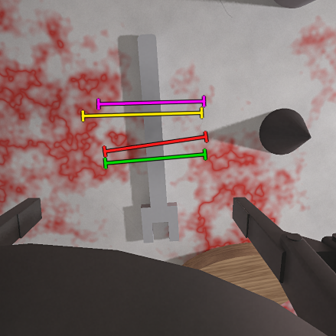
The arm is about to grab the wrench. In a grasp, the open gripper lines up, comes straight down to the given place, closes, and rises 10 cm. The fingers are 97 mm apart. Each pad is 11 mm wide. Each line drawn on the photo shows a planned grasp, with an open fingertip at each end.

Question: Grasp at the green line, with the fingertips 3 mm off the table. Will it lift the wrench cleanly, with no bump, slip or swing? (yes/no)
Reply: yes
